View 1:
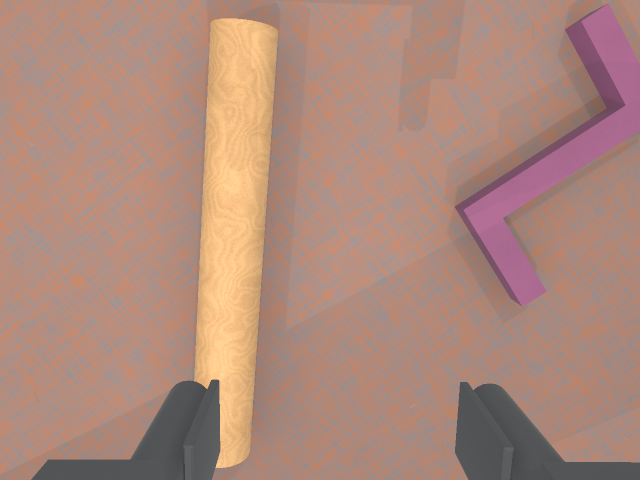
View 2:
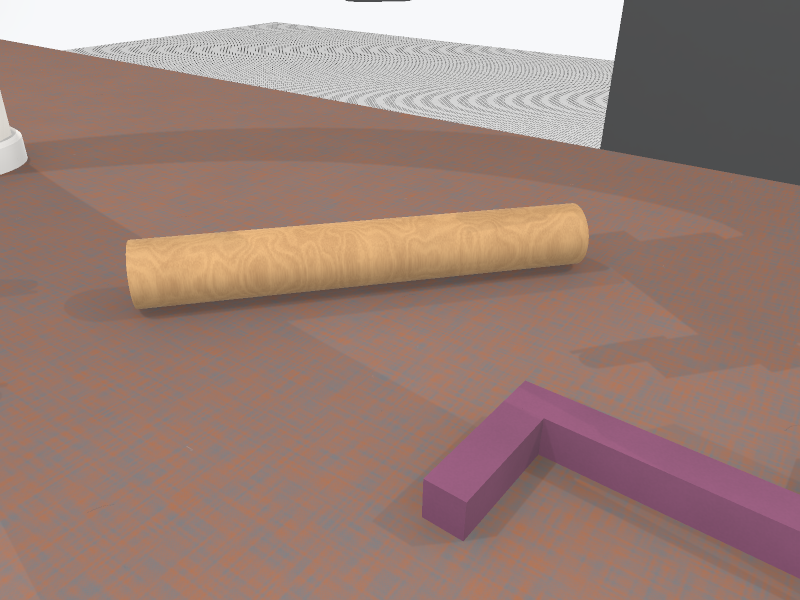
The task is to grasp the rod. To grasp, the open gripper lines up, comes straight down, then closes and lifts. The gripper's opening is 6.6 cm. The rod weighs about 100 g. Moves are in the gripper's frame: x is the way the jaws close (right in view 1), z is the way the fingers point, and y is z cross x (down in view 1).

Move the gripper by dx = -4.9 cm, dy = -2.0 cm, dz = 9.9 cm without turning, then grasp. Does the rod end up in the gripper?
No
